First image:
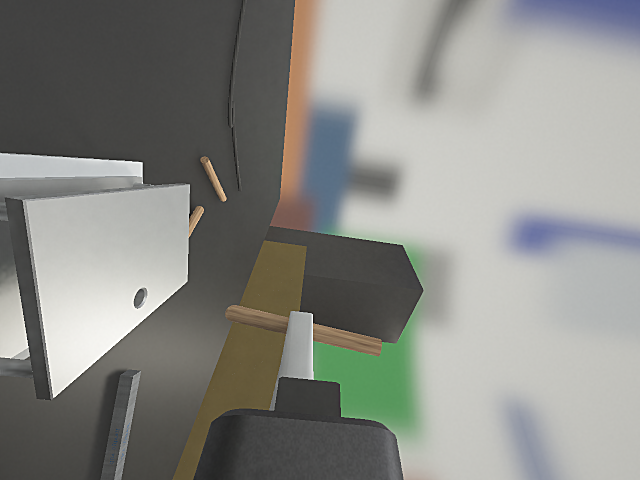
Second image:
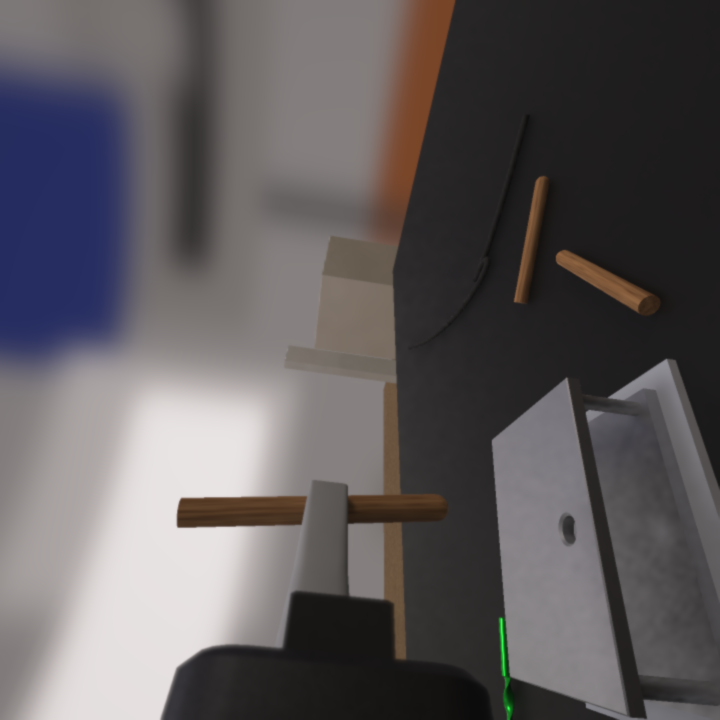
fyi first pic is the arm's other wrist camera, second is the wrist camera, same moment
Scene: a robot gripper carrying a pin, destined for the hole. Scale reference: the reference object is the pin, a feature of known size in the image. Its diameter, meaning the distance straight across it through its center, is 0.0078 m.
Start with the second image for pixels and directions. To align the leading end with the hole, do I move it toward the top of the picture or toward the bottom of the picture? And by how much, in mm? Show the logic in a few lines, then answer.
Leading end at [447, 507], hole at [567, 529]
Gap along the axis ≈ 39.1 mm
Pushed straight in, it lands at [571, 521]
Its miss has a component of 8.0 px toward the top of the picture
Scale that way ≈ 3.46 px/mm
Offset = 8.0 / 3.46 = 2.3 mm
So: down, 2.3 mm
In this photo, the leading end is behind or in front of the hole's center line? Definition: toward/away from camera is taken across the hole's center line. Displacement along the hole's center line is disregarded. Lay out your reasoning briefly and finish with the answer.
The second image: leading end at [447, 507], hole at [567, 529]
The first image: leading end at [226, 311], hole at [140, 297]
Let g be the gap along the axis, d the offset away from the second image's camera, and s the offset downward in the second image
s ≈ -2.3 mm
In the second image it looks 32.3 mm out along the axis: 0.86 g + 0.51 d = 32.3
In the first image it looks 1.4 mm across the axis (down is positive): -0.94 d + 0.34 s = 1.4
Solving: g = 38.9 mm, d = -2.3 mm
So: in front
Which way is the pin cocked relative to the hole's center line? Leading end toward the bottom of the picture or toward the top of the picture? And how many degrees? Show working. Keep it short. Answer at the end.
Leading end at [447, 507]
50 mm back along its center line: [277, 510]
If it were straight, that would be at [280, 488]
The difference has a component of 22.8 px toward the bottom of the picture
At about 3.71 px/mm, that's 22.8 / 3.71 = 6.1 mm
Its tail end leans asin(6.1 / 50) = 7° that way, so its leading end points toward the top of the picture
So: up, 7 deg
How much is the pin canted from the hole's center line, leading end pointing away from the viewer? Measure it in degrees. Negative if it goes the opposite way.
4
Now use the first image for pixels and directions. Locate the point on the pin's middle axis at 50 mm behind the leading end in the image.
[326, 335]
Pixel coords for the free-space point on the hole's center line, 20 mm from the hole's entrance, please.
[184, 303]
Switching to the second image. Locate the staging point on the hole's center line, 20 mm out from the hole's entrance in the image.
[505, 522]
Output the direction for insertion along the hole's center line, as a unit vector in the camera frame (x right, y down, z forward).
[0.99, 0.14, 0.07]
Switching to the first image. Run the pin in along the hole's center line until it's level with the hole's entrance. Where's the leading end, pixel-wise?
[143, 301]
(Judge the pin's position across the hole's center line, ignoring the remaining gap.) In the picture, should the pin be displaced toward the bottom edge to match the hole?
No
